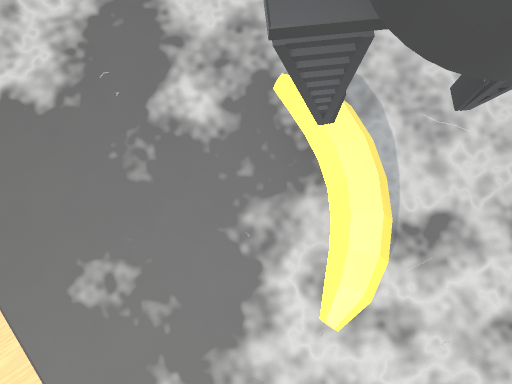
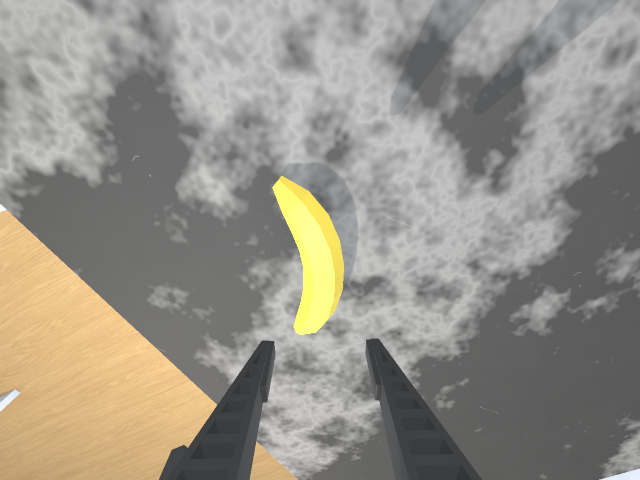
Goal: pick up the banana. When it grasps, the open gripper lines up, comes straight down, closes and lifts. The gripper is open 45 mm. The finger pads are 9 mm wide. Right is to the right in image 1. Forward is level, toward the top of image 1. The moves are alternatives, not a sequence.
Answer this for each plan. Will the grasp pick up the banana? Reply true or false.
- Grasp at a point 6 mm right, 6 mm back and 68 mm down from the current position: false
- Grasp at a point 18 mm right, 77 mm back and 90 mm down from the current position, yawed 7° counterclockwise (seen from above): false
